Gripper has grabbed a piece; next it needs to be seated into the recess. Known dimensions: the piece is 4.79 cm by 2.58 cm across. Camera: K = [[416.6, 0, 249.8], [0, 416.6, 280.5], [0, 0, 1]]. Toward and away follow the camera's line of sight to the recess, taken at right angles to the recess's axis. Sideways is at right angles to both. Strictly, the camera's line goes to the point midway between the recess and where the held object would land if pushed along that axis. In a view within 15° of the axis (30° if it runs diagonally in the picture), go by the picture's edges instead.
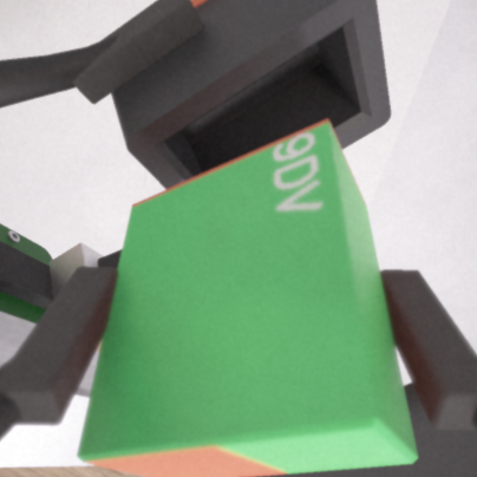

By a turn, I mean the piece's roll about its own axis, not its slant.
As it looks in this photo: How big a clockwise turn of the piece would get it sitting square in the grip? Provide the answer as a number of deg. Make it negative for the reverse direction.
29.1
